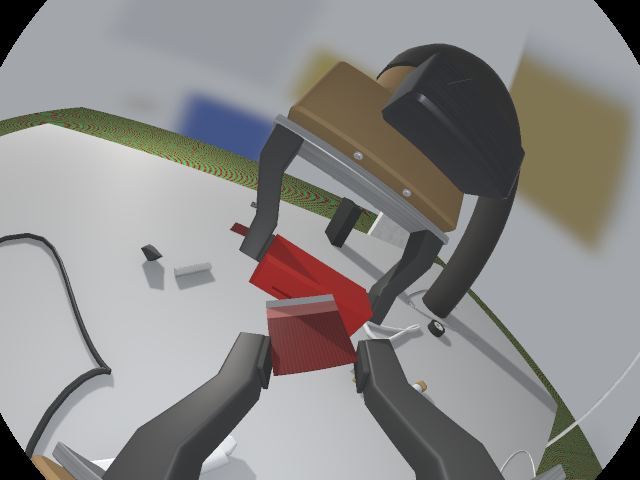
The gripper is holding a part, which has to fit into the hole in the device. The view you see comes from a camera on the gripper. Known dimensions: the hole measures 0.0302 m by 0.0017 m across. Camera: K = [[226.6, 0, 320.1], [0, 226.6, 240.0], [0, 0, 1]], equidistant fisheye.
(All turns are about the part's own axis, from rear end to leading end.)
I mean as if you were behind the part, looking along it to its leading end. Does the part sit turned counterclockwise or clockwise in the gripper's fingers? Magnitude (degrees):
Clockwise, 1°
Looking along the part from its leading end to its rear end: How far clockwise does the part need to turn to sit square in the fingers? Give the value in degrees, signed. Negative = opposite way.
1
